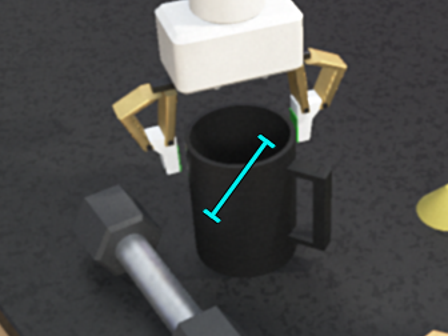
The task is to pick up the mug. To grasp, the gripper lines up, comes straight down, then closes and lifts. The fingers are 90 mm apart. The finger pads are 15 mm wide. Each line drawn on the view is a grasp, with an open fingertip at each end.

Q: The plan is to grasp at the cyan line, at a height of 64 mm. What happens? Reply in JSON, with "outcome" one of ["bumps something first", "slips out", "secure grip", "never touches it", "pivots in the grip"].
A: {"outcome": "secure grip"}
